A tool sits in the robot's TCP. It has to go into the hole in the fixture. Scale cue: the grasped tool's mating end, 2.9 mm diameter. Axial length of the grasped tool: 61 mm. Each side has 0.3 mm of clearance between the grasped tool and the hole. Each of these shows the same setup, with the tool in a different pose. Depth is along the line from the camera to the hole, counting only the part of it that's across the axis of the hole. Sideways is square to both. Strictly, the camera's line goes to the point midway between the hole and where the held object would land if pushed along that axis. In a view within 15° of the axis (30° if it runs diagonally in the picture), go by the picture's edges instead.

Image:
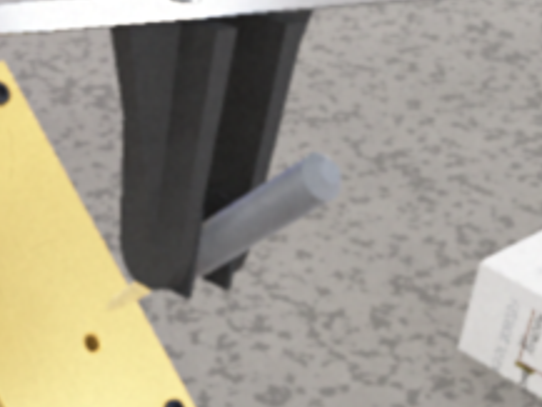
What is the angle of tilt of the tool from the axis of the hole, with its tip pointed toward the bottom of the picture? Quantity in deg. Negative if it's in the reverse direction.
0
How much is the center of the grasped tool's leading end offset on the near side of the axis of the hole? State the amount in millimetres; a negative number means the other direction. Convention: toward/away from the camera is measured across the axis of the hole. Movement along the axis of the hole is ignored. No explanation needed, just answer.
3.6
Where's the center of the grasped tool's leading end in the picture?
[105, 309]
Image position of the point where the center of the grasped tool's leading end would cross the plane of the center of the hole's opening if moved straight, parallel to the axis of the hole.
[69, 332]

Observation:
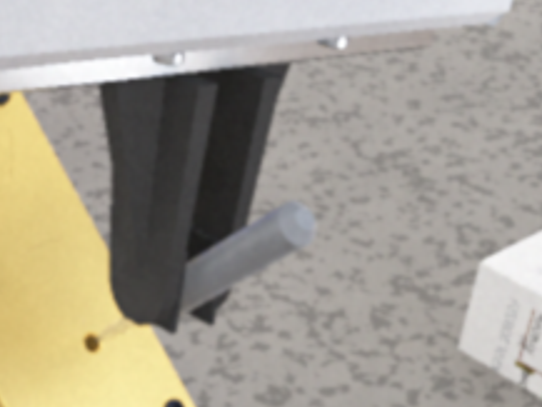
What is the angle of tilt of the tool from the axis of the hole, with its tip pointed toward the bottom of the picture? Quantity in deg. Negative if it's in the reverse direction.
0
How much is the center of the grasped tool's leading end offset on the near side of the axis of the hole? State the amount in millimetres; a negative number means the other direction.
0.0
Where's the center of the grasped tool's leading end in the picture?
[96, 340]
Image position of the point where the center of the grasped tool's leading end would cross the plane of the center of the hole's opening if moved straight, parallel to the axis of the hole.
[93, 342]

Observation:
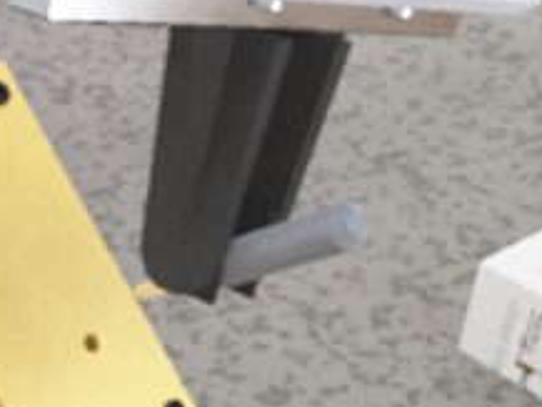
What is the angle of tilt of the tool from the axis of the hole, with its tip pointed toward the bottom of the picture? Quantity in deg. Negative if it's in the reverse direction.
-8
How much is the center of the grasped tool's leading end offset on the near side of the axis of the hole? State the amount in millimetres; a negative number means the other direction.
-4.0
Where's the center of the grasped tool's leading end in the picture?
[130, 295]
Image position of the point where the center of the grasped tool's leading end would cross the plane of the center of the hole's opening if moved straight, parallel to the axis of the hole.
[97, 315]

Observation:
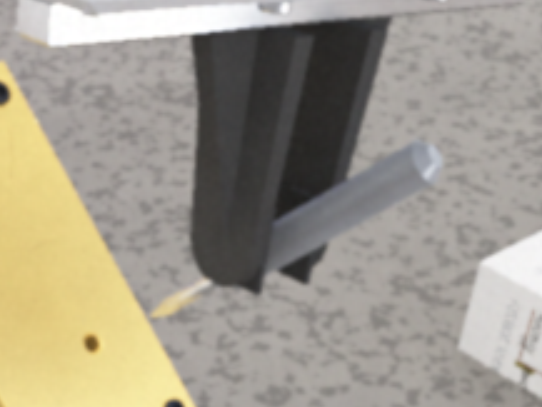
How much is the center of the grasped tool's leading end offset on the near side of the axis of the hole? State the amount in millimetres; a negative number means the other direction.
-5.6
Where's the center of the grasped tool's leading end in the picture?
[151, 316]
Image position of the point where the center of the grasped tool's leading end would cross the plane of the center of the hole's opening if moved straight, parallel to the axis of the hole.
[116, 336]

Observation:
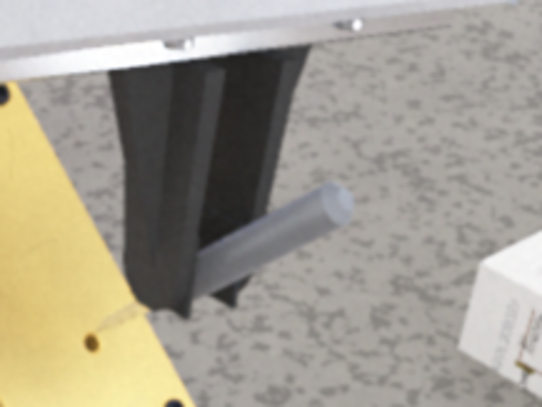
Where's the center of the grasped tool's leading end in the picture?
[96, 329]
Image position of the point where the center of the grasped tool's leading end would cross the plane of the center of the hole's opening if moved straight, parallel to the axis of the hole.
[89, 333]

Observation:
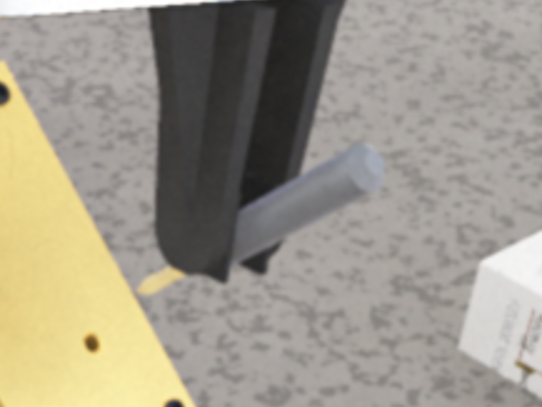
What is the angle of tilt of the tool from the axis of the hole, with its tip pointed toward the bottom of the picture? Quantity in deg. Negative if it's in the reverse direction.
-2
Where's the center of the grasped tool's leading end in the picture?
[136, 292]
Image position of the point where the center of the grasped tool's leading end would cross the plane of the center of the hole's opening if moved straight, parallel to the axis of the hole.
[89, 321]
